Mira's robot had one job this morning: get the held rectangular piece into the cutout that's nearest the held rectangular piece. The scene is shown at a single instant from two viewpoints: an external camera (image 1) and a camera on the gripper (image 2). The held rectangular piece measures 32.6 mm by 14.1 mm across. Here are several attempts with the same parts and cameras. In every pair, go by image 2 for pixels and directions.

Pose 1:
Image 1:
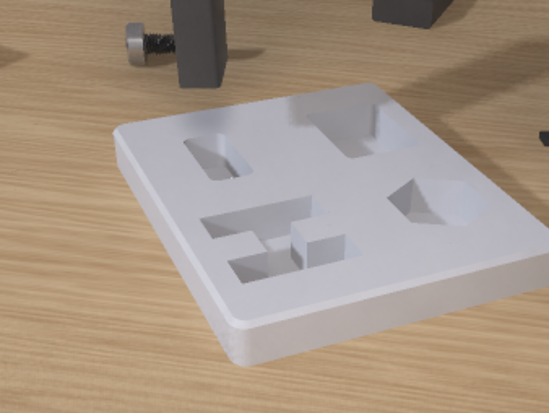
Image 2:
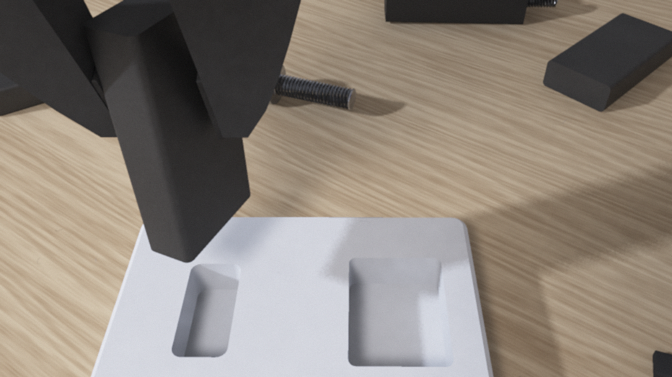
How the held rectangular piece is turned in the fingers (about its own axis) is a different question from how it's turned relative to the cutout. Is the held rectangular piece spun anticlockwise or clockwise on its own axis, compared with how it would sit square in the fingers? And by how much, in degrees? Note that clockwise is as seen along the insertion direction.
Clockwise, 24 degrees
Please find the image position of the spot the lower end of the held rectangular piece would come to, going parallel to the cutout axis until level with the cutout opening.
[216, 277]
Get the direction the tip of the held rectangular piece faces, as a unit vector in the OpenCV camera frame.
[0.01, 0.76, 0.65]

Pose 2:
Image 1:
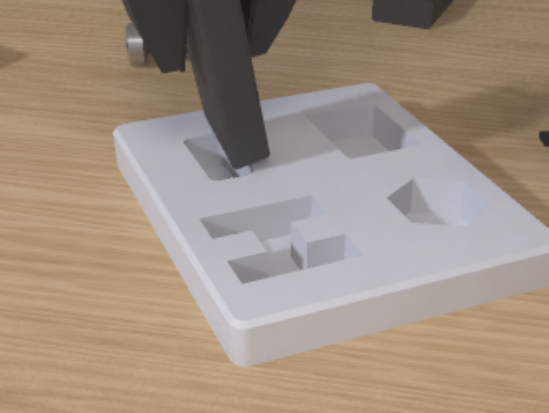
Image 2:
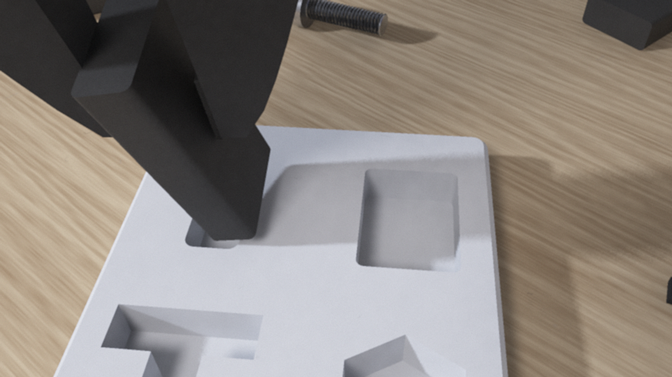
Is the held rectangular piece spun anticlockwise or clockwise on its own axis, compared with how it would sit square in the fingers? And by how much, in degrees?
Clockwise, 5 degrees
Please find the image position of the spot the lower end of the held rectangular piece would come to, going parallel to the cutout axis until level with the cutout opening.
[245, 208]
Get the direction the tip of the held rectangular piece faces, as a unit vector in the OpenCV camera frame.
[0.26, 0.50, 0.83]

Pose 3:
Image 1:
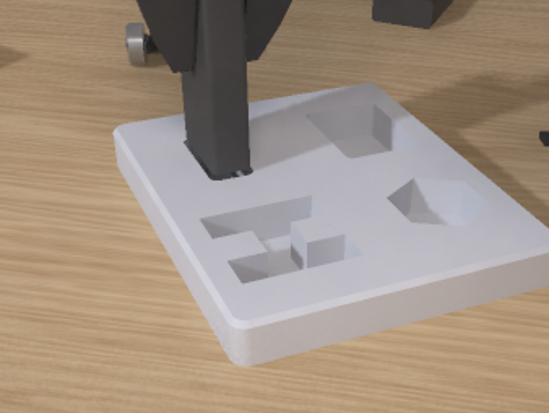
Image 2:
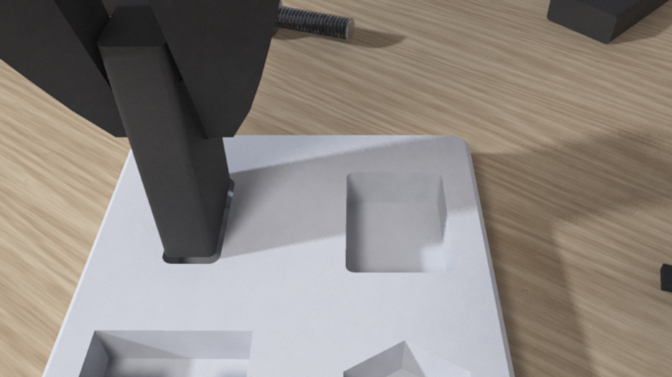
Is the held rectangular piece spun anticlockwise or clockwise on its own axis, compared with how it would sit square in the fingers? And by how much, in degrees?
0 degrees
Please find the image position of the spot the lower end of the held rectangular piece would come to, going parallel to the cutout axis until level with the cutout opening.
[200, 218]
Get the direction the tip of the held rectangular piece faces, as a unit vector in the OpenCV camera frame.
[0.01, 0.71, 0.70]
